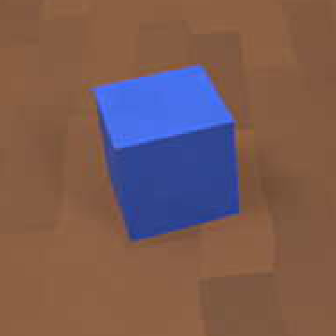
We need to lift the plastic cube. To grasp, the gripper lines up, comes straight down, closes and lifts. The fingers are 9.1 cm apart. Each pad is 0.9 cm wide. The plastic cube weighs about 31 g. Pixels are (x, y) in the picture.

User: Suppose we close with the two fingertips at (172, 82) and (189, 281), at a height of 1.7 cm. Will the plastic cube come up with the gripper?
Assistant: Yes
